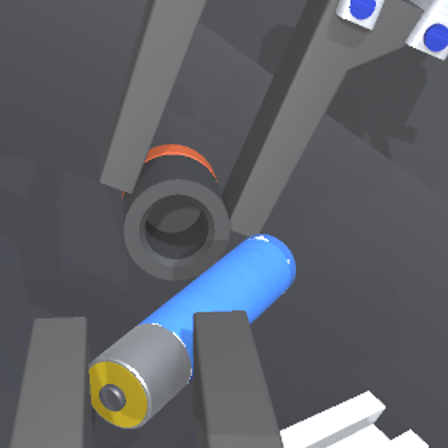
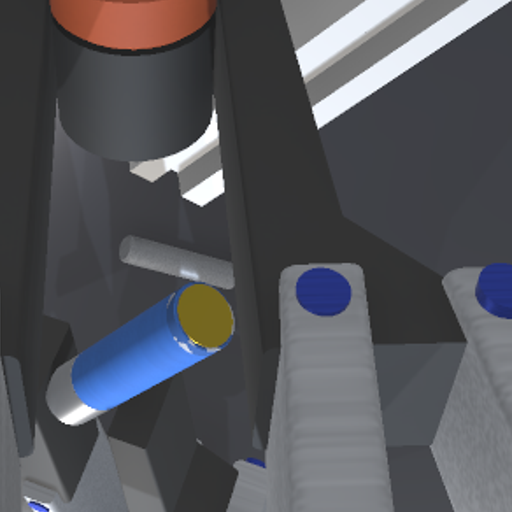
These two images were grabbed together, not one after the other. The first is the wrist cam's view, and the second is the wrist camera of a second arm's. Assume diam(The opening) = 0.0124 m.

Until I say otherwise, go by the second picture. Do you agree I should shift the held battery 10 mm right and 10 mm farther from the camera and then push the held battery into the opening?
Not yet. That move goes the wrong way. Swing the held battery's rear end 31 degrees right and 16 degrees closer to the camera, pivoting on its tip. Shift the held battery 10 mm left and 10 mm farther from the camera. Then guide it straight in.
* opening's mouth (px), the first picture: [177, 231]
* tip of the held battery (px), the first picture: [266, 264]
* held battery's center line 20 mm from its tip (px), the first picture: [206, 316]
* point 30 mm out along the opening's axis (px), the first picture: [187, 295]
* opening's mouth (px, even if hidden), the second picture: [135, 107]
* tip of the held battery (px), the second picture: [205, 315]
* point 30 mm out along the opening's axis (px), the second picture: [139, 256]
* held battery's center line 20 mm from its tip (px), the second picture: [138, 355]
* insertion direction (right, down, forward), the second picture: [0.00, -0.77, -0.64]
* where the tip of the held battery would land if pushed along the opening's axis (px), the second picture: [212, 159]
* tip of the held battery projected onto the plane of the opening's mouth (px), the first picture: [243, 200]
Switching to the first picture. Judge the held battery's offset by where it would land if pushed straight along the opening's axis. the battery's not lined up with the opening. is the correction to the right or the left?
to the left
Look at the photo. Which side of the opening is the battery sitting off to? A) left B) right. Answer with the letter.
B
